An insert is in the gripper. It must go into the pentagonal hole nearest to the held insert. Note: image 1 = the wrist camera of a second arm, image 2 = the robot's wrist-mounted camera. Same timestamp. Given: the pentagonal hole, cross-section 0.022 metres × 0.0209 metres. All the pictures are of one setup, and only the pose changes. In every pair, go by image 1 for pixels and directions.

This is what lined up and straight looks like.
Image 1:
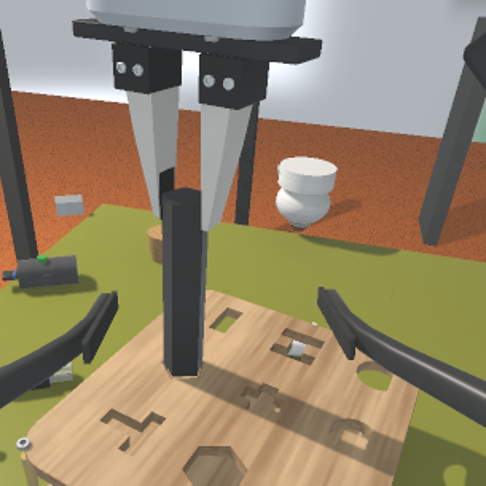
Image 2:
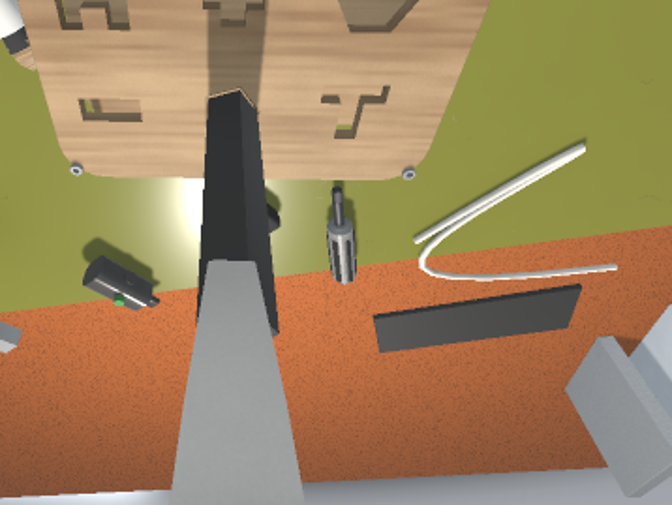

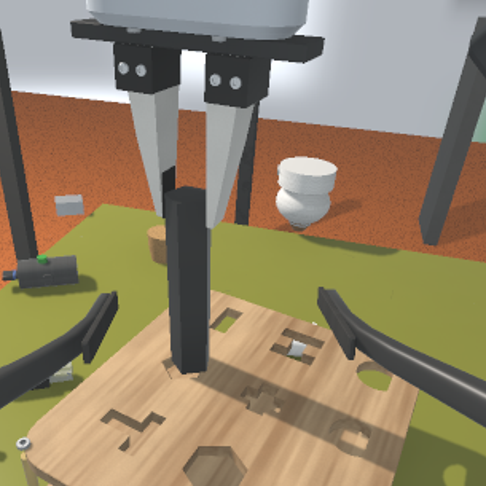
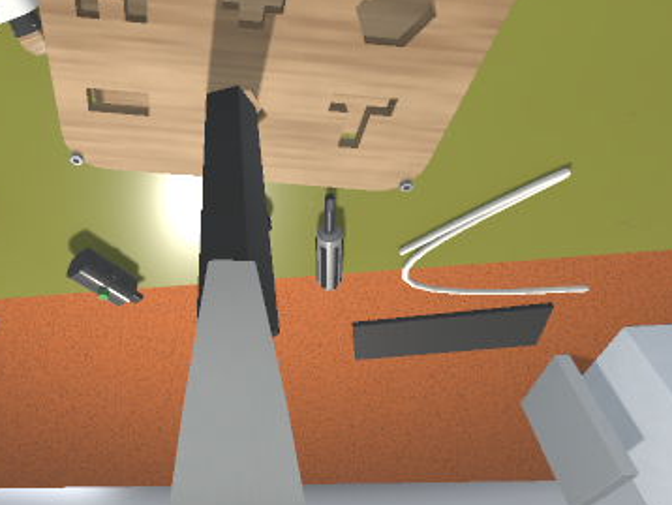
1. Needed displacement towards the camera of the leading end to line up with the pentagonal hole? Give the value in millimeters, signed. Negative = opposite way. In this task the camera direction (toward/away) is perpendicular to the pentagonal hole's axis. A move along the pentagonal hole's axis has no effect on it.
+2.5
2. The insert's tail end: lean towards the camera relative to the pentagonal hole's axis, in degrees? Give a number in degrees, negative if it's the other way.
+0.3
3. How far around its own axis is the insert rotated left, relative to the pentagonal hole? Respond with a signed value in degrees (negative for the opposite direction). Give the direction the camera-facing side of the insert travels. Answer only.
-4.6
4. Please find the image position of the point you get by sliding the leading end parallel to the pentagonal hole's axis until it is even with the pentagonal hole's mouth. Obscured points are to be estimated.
[191, 362]
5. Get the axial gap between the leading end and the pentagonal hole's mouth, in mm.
0.5

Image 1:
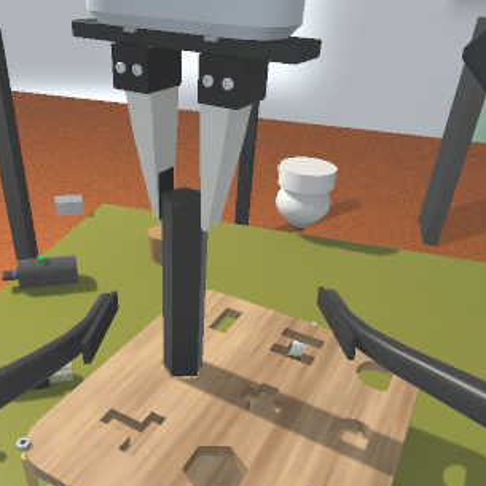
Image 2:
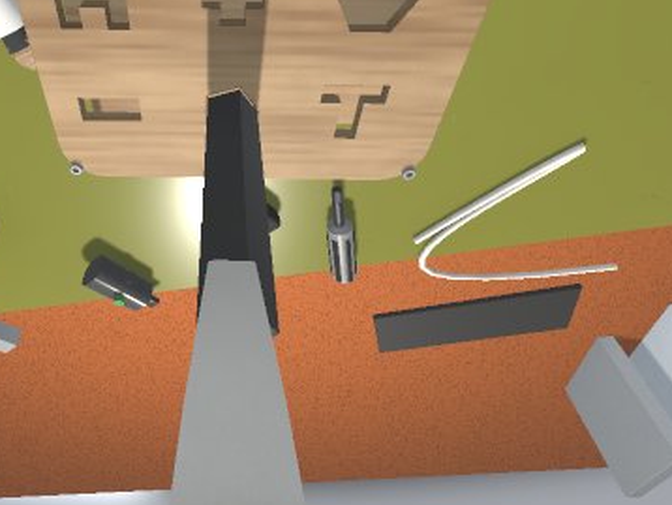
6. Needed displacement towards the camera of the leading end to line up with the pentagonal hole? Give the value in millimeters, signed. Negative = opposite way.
0.0
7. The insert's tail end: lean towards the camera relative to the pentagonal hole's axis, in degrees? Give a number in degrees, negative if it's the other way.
0.0
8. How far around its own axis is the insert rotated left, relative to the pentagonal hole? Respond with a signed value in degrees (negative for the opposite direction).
0.0
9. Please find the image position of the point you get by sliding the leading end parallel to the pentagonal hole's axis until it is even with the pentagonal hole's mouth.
[183, 365]
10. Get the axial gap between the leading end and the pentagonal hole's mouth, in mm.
0.4

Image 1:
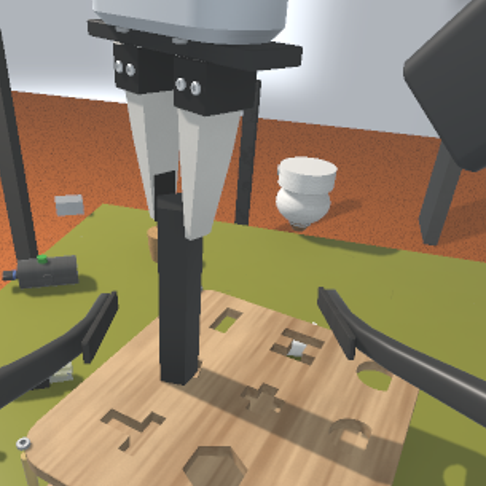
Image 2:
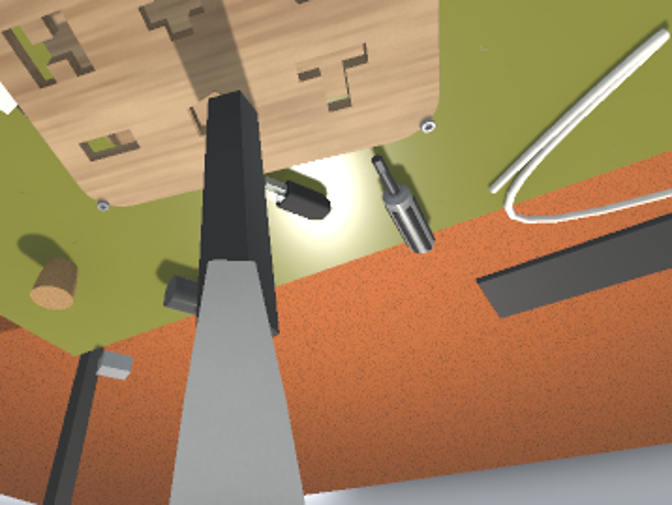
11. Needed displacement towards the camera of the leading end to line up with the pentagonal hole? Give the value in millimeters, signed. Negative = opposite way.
-5.5
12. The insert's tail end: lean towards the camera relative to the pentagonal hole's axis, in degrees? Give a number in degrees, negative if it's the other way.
0.0
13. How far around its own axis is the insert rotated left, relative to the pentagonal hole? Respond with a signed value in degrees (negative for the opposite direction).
+19.4
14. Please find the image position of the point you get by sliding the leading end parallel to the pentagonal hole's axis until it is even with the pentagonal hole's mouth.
[177, 372]
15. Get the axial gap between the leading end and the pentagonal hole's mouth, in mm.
0.1

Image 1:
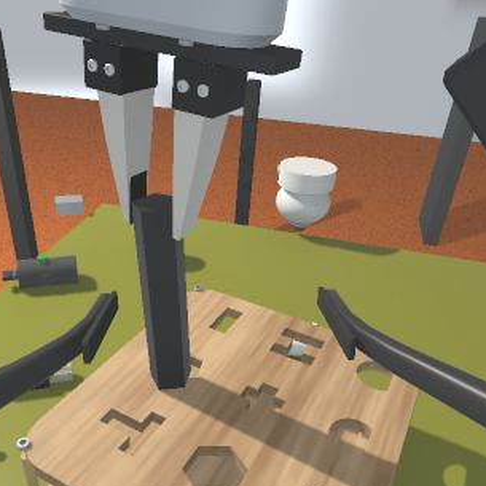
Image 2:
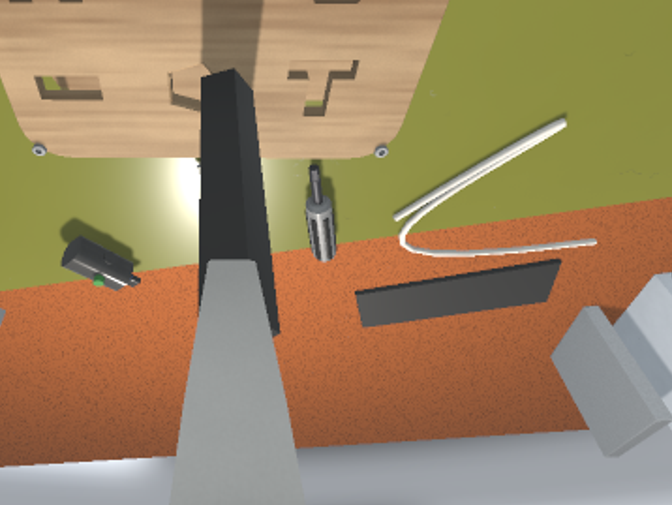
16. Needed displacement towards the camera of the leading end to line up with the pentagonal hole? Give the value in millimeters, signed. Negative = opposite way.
-10.2
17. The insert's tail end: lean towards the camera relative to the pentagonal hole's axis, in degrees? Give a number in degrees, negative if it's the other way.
-1.2
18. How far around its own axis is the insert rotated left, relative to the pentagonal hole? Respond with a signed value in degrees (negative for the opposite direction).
0.0
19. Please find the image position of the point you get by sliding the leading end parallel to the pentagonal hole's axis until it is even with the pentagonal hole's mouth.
[171, 378]
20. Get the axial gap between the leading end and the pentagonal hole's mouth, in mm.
0.9

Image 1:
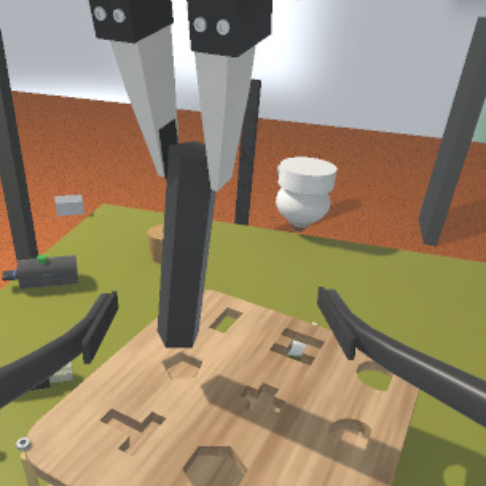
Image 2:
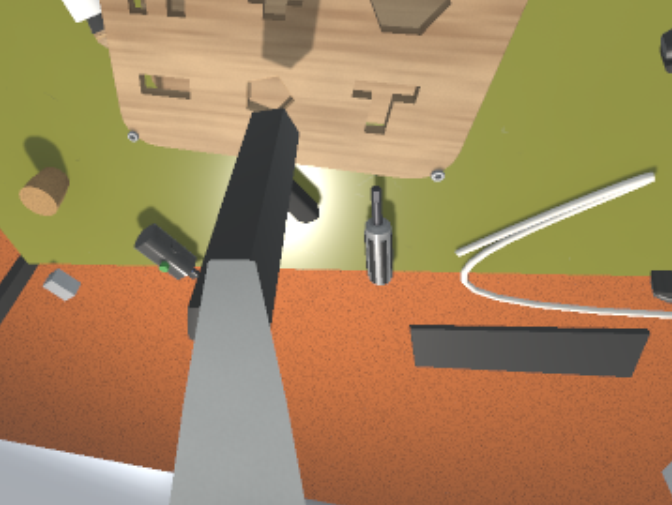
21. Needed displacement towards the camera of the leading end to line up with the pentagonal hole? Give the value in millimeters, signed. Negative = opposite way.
-4.3
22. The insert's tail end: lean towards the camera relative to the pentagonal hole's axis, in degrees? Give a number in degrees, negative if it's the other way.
+2.2
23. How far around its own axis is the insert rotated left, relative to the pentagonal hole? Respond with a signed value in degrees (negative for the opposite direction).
+1.2
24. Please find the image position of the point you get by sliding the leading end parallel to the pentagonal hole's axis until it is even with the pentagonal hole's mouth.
[177, 370]
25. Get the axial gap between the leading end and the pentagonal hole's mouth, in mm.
23.8
